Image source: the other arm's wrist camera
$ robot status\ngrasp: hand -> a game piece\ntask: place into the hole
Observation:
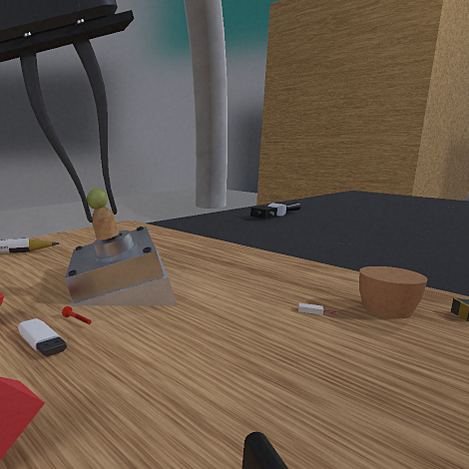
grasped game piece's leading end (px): (107, 236)
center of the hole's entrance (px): (111, 237)
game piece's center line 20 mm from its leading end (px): (100, 209)
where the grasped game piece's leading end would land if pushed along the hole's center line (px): (109, 240)
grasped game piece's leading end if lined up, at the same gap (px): (110, 233)
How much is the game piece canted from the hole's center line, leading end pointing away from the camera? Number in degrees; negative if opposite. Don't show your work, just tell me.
-1
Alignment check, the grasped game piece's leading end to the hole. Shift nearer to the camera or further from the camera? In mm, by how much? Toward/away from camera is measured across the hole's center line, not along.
Hard to tell from this view: somewhere between 0.0 mm and 13.0 mm further. I'd look again from closer, or from another side.
